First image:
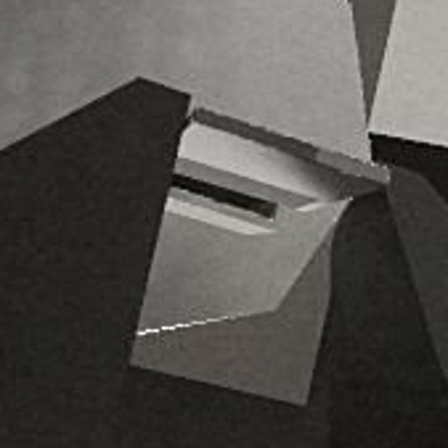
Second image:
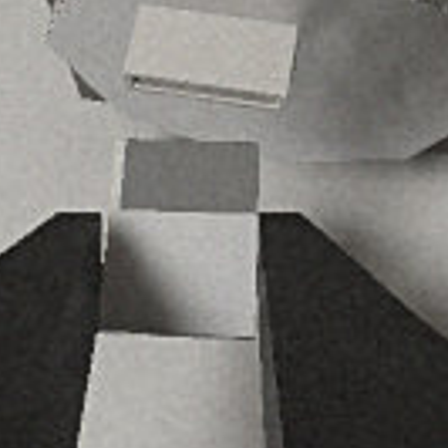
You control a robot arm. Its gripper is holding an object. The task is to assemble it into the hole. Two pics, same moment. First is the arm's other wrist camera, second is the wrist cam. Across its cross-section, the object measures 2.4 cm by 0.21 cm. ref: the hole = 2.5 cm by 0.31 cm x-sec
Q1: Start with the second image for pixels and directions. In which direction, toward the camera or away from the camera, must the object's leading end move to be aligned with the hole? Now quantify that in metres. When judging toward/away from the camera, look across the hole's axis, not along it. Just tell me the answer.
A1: Toward, 0.0002 m
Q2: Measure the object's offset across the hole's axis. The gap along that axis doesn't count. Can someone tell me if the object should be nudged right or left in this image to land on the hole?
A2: It should be nudged right.
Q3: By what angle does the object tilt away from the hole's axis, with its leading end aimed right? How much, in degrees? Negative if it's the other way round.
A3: -7
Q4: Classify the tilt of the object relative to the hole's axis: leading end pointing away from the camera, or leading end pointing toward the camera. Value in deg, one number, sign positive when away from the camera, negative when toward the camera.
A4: +1
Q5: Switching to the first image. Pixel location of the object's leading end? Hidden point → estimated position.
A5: [232, 182]
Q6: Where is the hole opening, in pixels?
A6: [205, 186]
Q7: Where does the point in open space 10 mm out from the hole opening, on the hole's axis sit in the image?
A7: [226, 180]
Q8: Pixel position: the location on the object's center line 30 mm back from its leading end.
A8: [290, 149]
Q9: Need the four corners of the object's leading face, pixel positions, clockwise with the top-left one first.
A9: [157, 152], [307, 198], [304, 212], [152, 166]
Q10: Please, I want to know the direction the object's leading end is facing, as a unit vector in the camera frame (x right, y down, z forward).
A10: [-0.32, 0.26, 0.91]
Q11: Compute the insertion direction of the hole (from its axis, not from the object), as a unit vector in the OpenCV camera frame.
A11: [-0.44, 0.22, 0.87]
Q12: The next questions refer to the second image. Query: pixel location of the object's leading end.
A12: [188, 142]
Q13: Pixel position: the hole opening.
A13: [205, 92]
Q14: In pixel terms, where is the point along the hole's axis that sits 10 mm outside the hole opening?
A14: [194, 145]
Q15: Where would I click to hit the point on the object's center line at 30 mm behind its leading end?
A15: [176, 322]
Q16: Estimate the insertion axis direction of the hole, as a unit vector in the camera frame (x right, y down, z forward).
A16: [0.18, -0.86, 0.48]
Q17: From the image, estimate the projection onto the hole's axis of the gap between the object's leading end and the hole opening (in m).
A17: 0.0096 m
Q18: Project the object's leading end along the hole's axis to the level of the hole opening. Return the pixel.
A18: [199, 92]
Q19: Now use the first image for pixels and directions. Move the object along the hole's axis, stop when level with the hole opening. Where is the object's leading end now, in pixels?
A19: [211, 188]
